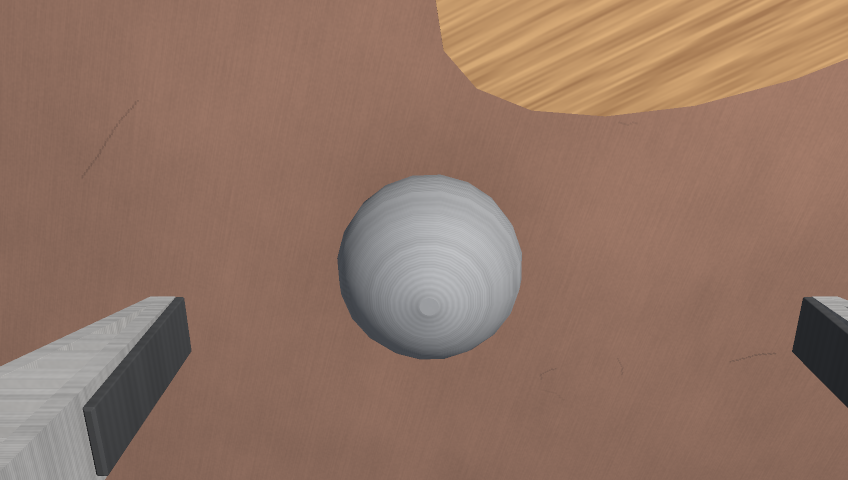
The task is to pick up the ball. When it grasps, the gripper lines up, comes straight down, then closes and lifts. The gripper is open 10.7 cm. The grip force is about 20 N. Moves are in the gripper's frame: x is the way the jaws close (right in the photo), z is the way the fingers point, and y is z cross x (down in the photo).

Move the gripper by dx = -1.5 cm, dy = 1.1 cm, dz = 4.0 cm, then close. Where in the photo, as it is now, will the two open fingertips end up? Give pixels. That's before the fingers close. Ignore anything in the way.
(188, 289) and (638, 289)

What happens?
It's held firmly, and lifts cleanly.

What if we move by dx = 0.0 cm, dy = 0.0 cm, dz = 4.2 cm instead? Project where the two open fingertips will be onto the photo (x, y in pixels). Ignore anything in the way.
(249, 241) and (705, 241)

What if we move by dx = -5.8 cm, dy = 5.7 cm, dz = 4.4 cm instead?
(55, 438) and (454, 439)

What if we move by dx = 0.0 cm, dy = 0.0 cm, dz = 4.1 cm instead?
(248, 242) and (707, 242)
